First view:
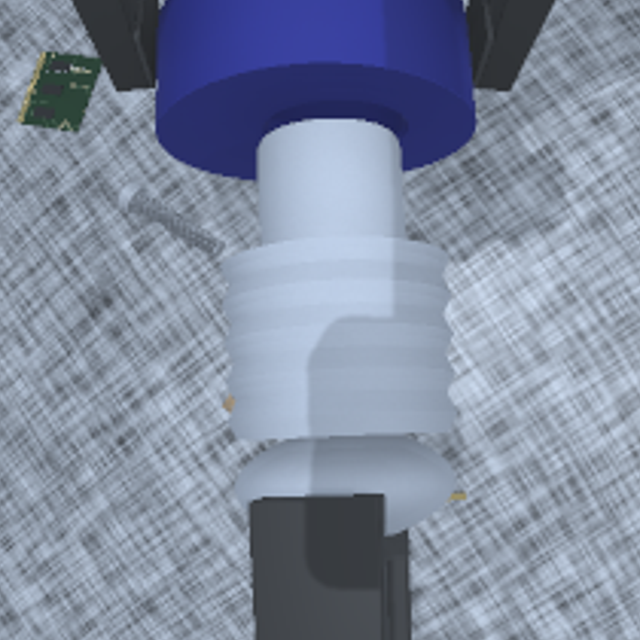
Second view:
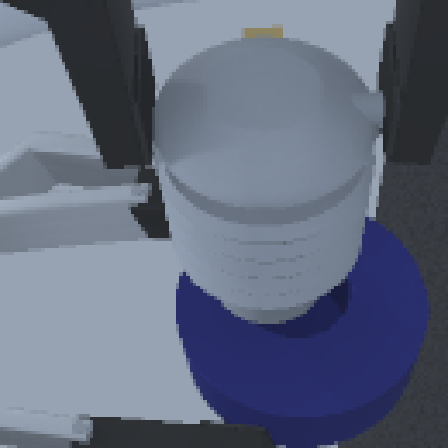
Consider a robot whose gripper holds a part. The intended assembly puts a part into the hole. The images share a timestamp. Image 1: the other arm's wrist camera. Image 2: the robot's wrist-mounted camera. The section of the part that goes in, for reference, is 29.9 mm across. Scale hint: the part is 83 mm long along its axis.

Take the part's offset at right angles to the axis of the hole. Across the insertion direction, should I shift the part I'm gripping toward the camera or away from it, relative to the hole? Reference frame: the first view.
I should shift it away from the camera.
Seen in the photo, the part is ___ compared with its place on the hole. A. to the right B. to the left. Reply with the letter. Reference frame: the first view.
B
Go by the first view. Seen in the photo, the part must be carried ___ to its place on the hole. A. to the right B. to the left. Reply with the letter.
A
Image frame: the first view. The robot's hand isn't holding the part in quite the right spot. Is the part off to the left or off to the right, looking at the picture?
It's off to the left.
